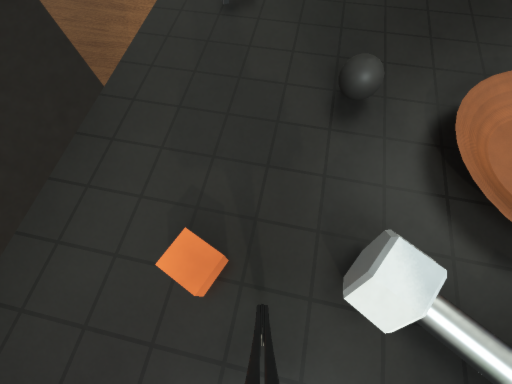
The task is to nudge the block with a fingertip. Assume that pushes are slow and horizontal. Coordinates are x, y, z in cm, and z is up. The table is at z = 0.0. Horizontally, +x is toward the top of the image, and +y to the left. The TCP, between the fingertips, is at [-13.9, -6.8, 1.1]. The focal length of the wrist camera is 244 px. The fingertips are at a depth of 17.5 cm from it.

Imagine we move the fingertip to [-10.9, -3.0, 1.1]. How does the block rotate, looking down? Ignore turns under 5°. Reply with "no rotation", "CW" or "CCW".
CCW

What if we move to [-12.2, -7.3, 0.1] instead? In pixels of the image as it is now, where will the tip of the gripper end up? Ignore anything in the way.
[268, 284]

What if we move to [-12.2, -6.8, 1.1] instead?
[262, 283]
